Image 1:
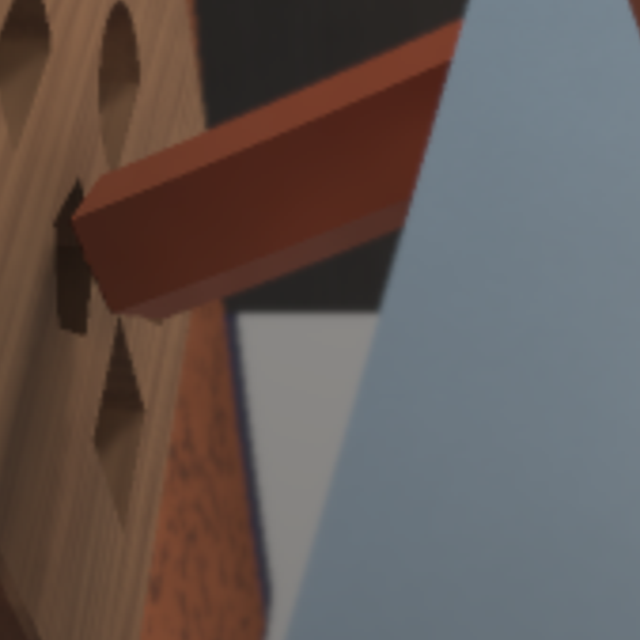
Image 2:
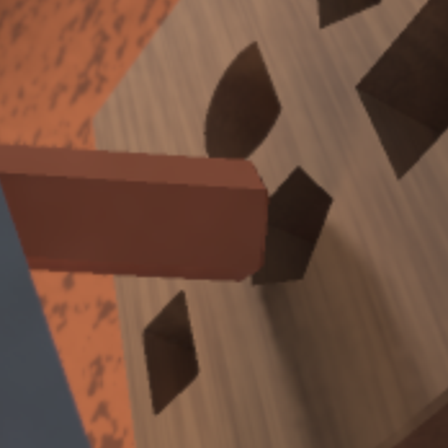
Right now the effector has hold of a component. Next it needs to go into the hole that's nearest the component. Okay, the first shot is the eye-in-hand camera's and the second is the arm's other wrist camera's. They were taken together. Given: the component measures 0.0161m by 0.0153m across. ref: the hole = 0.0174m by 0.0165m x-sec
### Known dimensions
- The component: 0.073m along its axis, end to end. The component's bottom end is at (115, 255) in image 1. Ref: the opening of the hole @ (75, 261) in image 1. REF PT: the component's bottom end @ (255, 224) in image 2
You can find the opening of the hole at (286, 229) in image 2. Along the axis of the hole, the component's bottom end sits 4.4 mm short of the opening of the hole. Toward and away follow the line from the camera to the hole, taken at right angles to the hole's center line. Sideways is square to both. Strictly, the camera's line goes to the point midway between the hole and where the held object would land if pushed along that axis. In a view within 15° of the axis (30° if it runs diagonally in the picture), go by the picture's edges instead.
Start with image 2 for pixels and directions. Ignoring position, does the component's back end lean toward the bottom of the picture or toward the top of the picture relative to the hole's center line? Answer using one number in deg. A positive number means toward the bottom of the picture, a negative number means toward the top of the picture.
19
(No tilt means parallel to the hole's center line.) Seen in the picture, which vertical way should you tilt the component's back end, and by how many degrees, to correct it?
Up, 19°
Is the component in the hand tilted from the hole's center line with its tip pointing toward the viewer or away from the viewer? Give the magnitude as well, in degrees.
19° toward
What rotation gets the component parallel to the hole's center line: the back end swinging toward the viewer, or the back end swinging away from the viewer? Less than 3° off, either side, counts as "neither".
Toward
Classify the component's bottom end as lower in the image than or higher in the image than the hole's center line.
Lower
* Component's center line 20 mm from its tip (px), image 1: (284, 187)
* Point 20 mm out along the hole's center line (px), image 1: (269, 268)
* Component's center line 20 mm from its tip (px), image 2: (102, 214)
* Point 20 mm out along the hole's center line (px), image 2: (162, 176)
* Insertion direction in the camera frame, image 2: [0.87, 0.35, 0.34]
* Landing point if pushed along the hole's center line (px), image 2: (281, 234)
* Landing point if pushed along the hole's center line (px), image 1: (73, 253)
